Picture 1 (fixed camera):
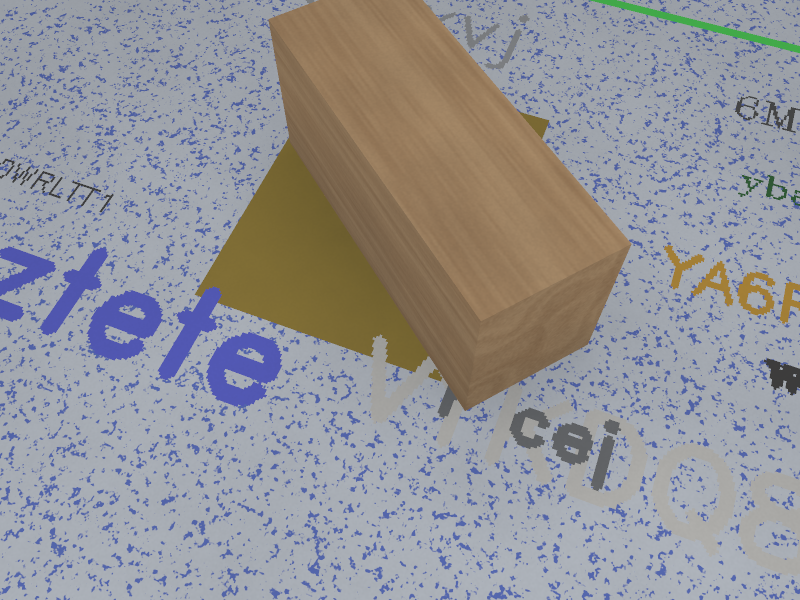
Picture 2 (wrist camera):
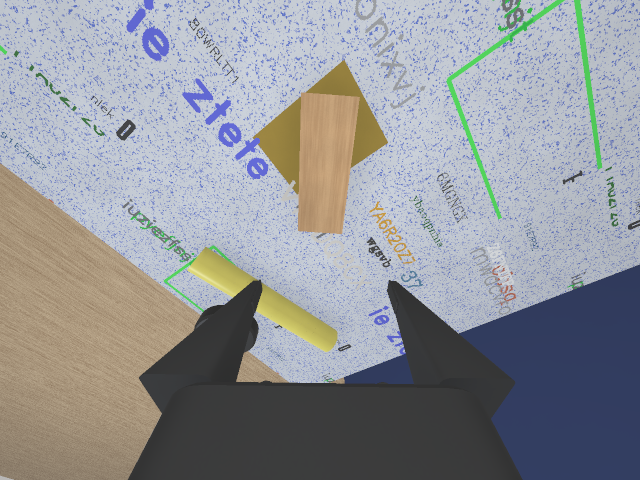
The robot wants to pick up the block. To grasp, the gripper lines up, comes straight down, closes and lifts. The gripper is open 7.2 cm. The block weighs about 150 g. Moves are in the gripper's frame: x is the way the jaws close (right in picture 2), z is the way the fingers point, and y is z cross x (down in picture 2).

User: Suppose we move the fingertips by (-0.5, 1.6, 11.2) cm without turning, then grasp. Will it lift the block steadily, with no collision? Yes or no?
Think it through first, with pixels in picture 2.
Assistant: Open fingertips: (284, 223) and (355, 224)
Their height above the table: 3.3 cm
Way in: clear.
The fingers overlap it by 1.9 cm from their tips.
Width at the pads: 4.1 cm
Once gripped, the pads press on it head-on.
Weight: about 150 g
Center of mass: (324, 165), 5.5 cm horizontally from the middle of where it's gripped
The pads can hold that.
Answer: Yes
